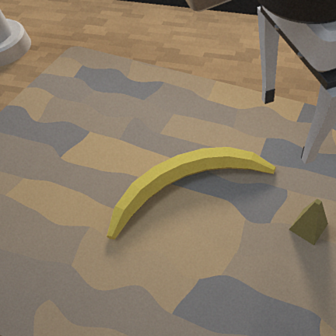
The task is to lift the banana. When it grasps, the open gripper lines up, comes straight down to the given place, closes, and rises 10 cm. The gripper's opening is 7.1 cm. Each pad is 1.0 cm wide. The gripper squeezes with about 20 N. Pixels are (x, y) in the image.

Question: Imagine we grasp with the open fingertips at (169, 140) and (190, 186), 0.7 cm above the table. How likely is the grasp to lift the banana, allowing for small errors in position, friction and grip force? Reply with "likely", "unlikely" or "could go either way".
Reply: likely
